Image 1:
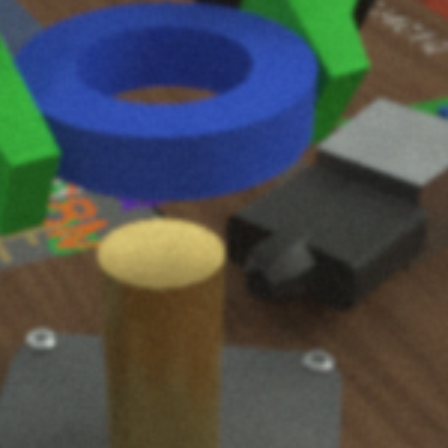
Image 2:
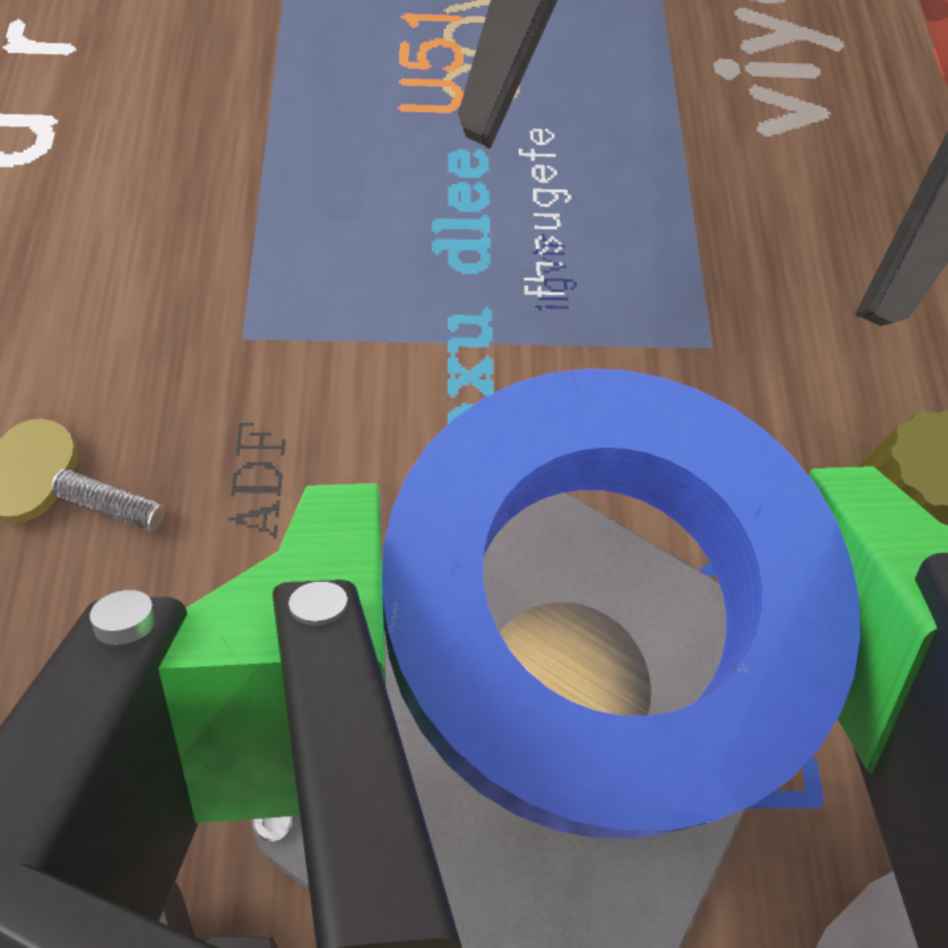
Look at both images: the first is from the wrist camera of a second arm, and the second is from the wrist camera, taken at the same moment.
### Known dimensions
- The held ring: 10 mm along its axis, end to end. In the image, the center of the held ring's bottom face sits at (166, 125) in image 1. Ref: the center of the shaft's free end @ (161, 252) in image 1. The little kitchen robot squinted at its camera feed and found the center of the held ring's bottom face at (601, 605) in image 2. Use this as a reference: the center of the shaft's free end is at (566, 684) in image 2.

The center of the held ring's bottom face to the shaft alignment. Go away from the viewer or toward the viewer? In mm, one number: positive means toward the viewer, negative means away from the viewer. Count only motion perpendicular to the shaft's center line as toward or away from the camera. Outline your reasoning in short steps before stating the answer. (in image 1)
Image 1: lower end at (166, 125), shaft at (161, 252)
Image 2: lower end at (601, 605), shaft at (566, 684)
Let g be the gap along the axis, d the offset away from image 1's camera, and s the offset to the right in image 1
s ≈ 1.1 mm
In image 1 it looks 19.6 mm out along the axis: 0.85 g + 0.53 d = 19.6
In image 2 it looks 8.8 mm out along the axis: 0.25 g - 0.94 d - 0.21 s = 8.8
Solving: g = 24.9 mm, d = -3.0 mm
So: -3.0
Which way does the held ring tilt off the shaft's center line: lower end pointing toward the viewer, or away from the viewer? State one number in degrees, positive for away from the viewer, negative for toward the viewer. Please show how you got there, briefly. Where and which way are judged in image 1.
If it were straight, the held ring would be seen about 64° from end-on
It's seen about 62° from end-on
Its rear end leans 64 - 62 = 2° toward the viewer, so its lower end points away from the viewer
So: 2
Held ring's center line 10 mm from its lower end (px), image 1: (164, 64)
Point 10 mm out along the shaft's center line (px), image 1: (160, 200)
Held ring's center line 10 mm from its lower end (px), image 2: (622, 573)
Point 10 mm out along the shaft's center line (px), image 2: (578, 667)
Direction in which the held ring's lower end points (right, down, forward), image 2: [-0.08, 0.44, 0.89]
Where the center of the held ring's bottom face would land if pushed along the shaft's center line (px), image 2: (567, 659)
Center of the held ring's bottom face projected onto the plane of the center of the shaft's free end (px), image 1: (167, 261)
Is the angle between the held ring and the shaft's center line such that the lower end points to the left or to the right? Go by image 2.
Left
